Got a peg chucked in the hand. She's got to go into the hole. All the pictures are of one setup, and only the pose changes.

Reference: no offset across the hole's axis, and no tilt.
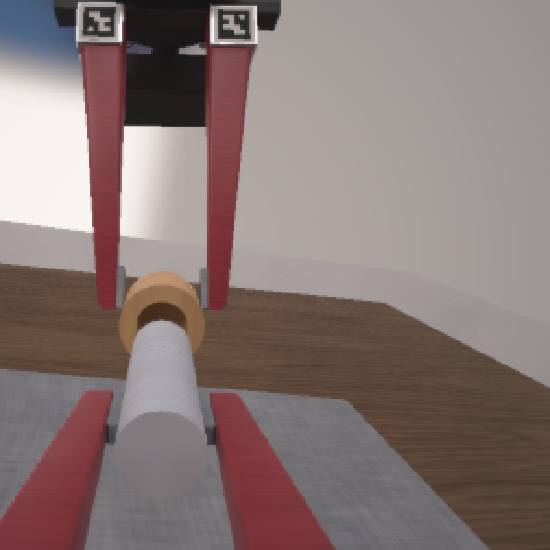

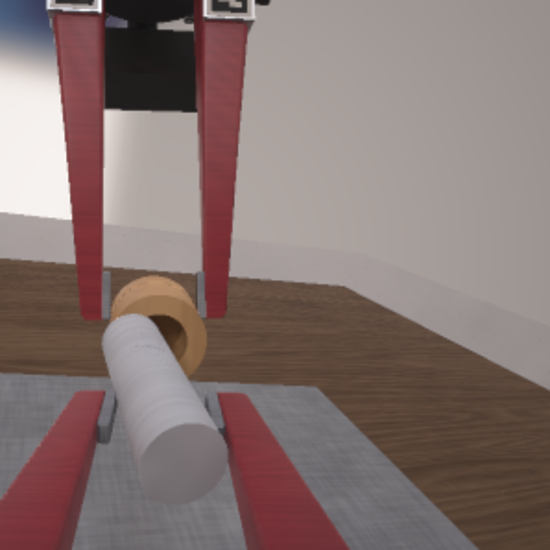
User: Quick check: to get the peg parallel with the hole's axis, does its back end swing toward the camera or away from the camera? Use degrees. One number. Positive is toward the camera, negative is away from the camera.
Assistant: 4

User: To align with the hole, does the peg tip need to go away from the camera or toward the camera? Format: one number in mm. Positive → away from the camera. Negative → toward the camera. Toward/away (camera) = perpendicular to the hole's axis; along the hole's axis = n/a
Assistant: 2.1

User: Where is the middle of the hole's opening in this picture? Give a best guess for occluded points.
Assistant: [158, 342]

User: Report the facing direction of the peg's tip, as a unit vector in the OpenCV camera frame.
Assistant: [-0.25, -0.24, 0.94]

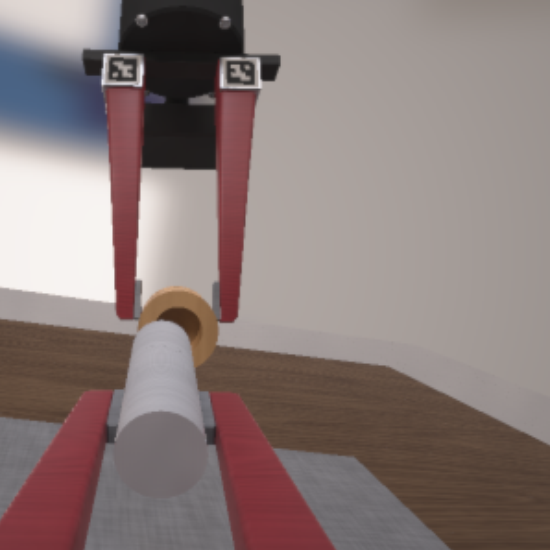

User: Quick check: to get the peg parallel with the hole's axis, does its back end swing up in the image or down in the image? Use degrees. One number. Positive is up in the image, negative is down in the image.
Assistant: 9

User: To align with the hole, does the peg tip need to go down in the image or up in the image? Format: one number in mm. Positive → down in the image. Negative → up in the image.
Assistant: 0.0

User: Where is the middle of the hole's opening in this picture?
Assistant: [178, 331]

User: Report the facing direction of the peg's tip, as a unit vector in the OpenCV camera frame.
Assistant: [0.00, -0.15, 0.99]

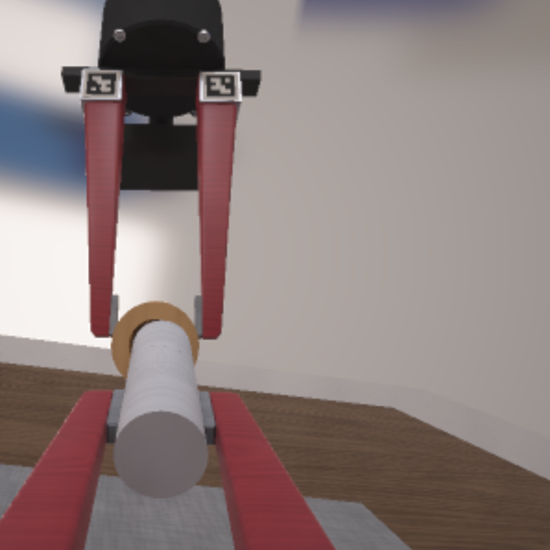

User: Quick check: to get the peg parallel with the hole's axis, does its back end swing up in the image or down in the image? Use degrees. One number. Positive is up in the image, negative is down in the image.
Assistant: 14

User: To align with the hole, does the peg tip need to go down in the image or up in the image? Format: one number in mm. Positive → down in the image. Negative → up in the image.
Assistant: 0.8

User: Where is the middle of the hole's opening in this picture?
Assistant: [155, 345]

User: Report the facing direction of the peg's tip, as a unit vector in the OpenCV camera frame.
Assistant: [0.00, -0.15, 0.99]

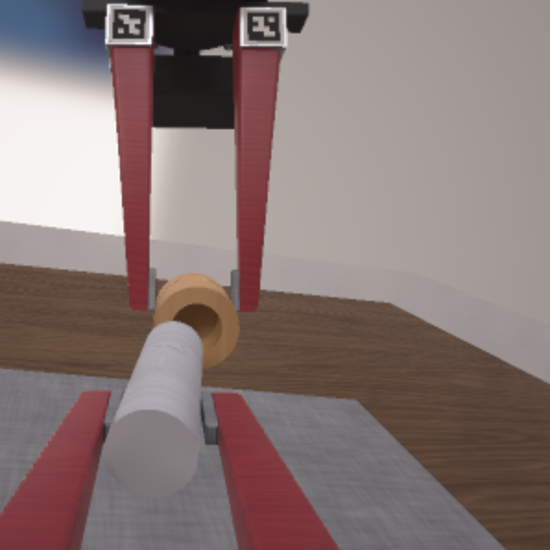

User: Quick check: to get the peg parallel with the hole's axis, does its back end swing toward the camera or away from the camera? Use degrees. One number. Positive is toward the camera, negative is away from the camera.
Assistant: -1

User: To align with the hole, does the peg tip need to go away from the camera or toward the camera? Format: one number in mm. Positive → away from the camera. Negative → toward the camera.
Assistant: 1.6

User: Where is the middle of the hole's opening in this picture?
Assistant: [196, 328]

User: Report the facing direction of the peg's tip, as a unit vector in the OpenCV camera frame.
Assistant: [0.10, -0.14, 0.99]

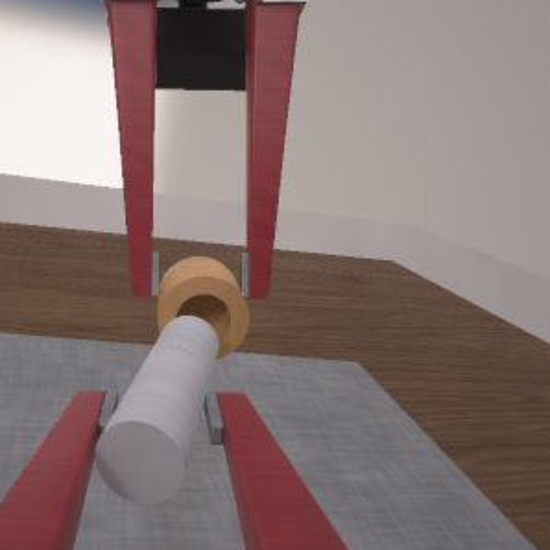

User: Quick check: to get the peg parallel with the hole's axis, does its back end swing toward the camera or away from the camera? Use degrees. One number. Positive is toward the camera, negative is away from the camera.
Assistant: -4

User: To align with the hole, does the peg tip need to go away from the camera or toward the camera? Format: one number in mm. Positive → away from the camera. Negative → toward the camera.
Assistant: -0.9

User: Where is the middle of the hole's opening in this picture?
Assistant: [203, 320]

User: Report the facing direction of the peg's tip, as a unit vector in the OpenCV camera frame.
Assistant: [0.22, -0.22, 0.95]

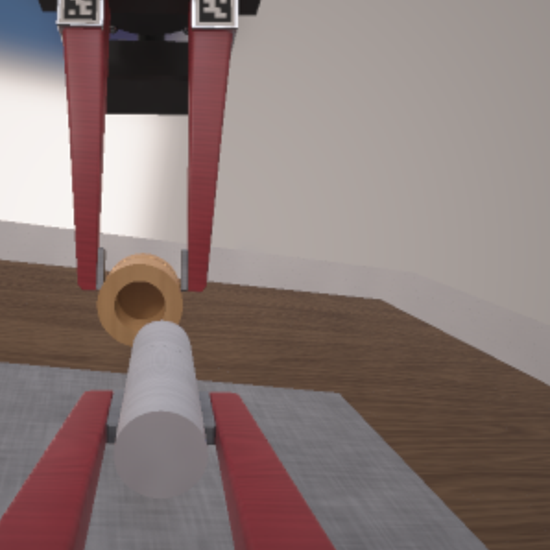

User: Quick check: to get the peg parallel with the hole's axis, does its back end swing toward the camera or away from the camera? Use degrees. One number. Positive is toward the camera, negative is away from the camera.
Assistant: 0

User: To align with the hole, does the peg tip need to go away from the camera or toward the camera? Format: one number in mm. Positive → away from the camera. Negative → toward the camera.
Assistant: -5.7

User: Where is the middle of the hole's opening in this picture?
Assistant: [139, 306]

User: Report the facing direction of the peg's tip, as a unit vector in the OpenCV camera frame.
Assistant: [0.00, -0.15, 0.99]

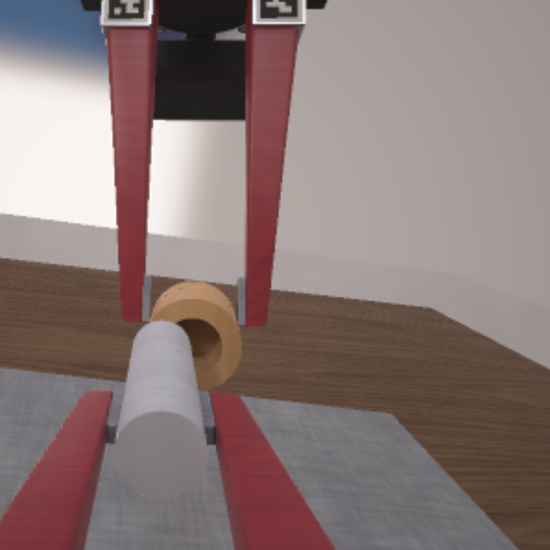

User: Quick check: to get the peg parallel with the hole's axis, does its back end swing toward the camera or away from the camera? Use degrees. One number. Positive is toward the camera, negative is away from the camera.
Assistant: -1

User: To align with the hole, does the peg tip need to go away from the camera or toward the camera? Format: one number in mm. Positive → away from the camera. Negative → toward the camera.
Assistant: -1.2

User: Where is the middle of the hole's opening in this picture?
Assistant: [192, 346]

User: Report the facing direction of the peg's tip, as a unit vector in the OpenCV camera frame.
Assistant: [0.00, -0.15, 0.99]
